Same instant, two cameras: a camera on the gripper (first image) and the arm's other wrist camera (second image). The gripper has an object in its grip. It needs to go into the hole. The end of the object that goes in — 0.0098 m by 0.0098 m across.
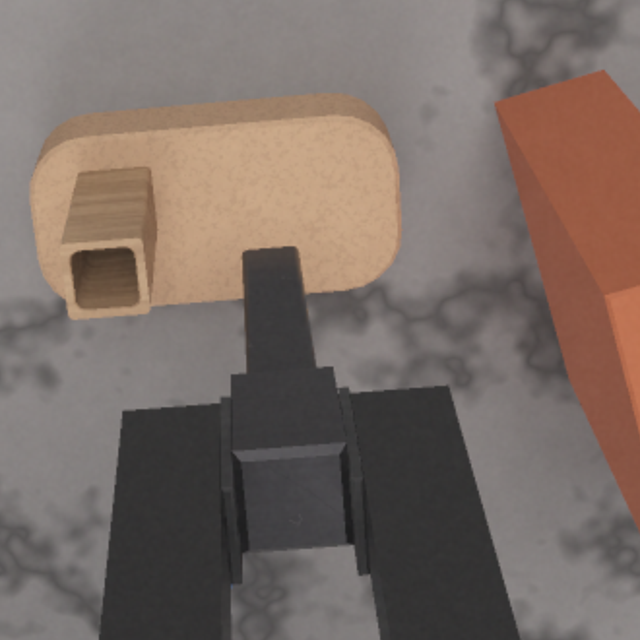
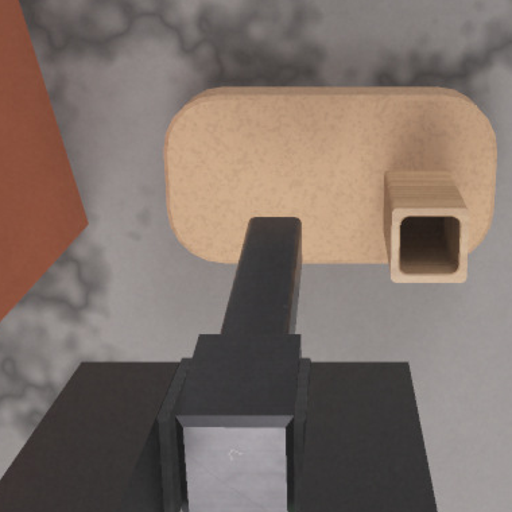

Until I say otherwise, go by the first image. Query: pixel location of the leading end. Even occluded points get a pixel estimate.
(272, 274)

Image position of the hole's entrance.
(105, 279)

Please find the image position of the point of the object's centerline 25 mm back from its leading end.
(277, 329)

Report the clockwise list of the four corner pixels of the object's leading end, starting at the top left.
(241, 250), (298, 245), (303, 299), (246, 304)

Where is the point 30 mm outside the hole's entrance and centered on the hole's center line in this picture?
(91, 359)

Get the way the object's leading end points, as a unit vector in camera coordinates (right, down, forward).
[0.02, -0.26, 0.96]

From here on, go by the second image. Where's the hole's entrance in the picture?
(429, 245)

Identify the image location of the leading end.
(275, 242)

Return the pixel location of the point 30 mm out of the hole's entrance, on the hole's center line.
(444, 294)

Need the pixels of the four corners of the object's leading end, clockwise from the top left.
(248, 217), (301, 217), (302, 267), (250, 267)

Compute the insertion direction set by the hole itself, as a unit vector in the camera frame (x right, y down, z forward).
[0.00, -0.37, 0.93]

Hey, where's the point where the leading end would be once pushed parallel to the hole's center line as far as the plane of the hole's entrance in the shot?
(276, 240)

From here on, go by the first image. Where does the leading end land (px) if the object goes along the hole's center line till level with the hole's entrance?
(271, 271)

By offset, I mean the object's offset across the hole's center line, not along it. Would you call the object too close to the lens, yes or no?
Yes

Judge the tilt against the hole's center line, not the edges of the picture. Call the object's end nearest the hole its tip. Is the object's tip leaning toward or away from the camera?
It's leaning away from the camera.

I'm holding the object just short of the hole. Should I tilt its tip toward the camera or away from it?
Toward the camera.

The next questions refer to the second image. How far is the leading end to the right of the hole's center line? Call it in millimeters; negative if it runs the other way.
-28.7
